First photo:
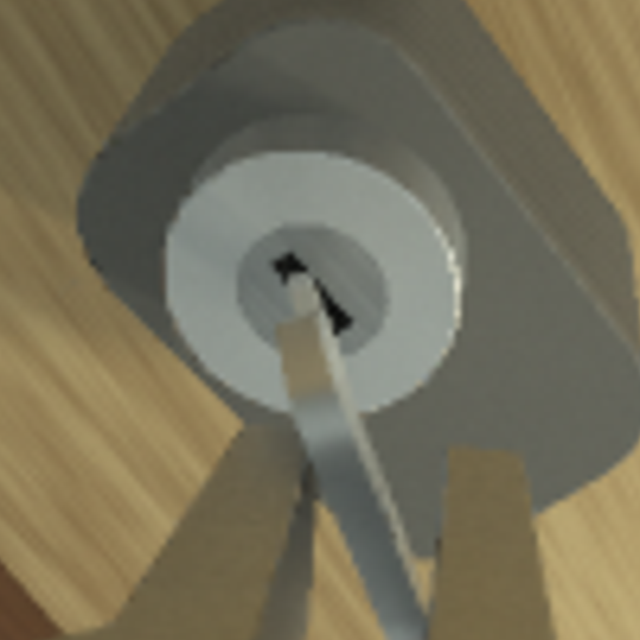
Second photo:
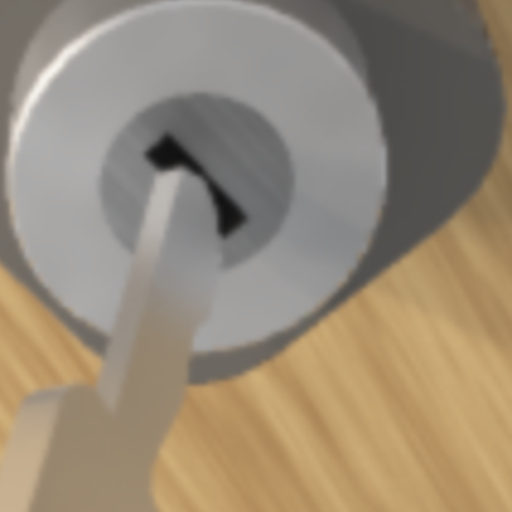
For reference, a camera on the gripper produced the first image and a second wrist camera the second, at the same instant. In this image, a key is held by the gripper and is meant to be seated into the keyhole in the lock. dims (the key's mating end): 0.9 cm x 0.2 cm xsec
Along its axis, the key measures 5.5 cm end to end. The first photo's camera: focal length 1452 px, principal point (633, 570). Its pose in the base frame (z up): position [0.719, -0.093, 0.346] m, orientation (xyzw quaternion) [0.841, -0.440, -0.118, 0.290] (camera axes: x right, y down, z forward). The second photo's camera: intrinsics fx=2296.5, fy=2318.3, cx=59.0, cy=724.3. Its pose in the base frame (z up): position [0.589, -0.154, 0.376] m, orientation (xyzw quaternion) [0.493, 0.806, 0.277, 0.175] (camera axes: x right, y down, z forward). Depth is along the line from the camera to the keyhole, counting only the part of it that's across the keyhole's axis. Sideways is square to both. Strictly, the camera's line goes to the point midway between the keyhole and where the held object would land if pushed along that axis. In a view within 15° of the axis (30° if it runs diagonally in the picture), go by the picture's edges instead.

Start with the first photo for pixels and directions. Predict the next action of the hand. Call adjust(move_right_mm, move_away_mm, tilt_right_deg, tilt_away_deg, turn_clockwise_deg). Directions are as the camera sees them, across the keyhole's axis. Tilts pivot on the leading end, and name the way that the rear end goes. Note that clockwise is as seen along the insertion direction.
adjust(0.0, 0.0, -9, 12, -20)

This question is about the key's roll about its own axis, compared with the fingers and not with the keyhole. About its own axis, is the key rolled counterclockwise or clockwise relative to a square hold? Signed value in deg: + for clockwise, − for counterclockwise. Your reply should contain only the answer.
-23
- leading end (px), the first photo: (310, 302)
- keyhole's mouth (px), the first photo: (312, 294)
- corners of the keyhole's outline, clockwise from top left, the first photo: (269, 264), (290, 250), (354, 322), (334, 336)
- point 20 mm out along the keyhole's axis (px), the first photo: (285, 392)
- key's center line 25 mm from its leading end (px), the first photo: (333, 391)
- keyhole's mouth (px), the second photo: (196, 186)
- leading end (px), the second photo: (197, 197)
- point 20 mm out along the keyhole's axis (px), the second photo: (207, 312)
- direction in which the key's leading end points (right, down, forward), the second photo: [0.19, -0.73, 0.66]
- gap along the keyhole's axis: 1.9 mm
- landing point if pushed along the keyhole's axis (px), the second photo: (196, 186)
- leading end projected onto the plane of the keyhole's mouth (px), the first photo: (313, 294)
